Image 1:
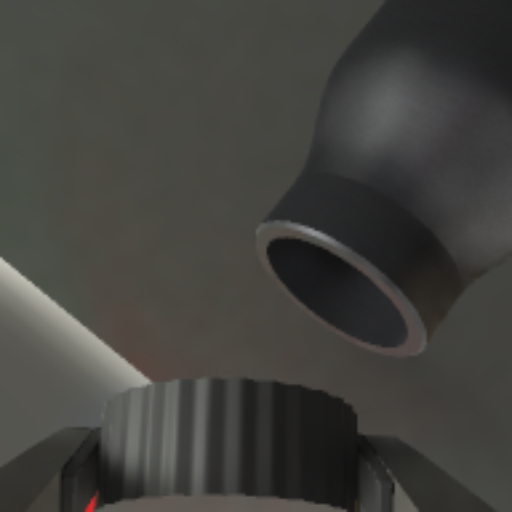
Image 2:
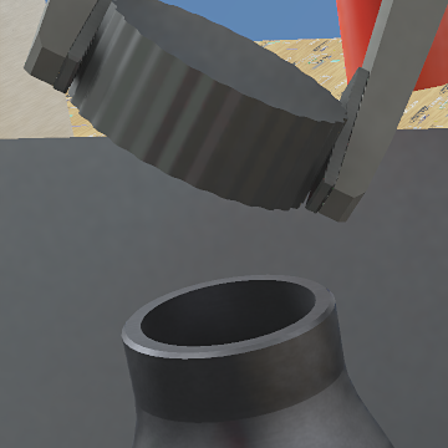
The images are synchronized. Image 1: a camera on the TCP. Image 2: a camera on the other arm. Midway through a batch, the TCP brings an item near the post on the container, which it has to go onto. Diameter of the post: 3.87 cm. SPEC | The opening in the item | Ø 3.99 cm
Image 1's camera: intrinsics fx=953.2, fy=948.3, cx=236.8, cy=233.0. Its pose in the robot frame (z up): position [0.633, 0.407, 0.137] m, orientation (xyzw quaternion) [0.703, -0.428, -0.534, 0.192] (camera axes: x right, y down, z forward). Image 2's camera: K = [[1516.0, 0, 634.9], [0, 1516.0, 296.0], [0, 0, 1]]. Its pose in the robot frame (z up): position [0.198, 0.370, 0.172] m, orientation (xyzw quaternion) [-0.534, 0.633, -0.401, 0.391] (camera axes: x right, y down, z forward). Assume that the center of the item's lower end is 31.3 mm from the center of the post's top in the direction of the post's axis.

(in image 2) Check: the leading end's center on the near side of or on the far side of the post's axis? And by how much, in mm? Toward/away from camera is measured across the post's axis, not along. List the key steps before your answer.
Image 2: leading end at [189, 145], post at [229, 311]
Image 1: leading end at [229, 415], post at [335, 293]
Let g be the gap along the axis, d the offset away from image 2's camera, and s the offset to the right in image 2
s ≈ -1.6 mm
In image 2 it looks 30.3 mm out along the axis: 0.94 g + 0.35 d = 30.3
In image 1 it looks 28.3 mm out along the axis: 0.93 g - 0.35 d - 0.09 s = 28.3
Solving: g = 31.3 mm, d = 2.6 mm
Answer: Far side, 2.6 mm

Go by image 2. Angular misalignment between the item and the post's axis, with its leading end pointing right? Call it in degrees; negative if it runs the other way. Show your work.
Leading end at [189, 145]
10 mm back along its center line: [214, 96]
If it were straight, that would be at [179, 90]
The difference has a component of 33.1 px right
At about 5.86 px/mm, that's 33.1 / 5.86 = 5.6 mm
Its tail end leans asin(5.6 / 10) = 34° that way, so its leading end points left
Answer: -34

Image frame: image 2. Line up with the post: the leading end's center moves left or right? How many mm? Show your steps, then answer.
Leading end at [189, 145], post at [229, 311]
Gap along the axis ≈ 31.3 mm
Pushed straight on, it lands at [219, 307]
Its miss has a component of 8.8 px left
Scale that way ≈ 5.59 px/mm
Offset = 8.8 / 5.59 = 1.6 mm
Answer: Right, 1.6 mm

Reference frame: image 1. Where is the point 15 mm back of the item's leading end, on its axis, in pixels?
[227, 502]

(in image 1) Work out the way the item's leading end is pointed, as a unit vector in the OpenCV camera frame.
[0.02, -0.90, 0.44]

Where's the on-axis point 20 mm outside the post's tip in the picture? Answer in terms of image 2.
[210, 208]

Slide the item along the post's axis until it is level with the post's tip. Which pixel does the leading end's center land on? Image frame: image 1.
[328, 282]
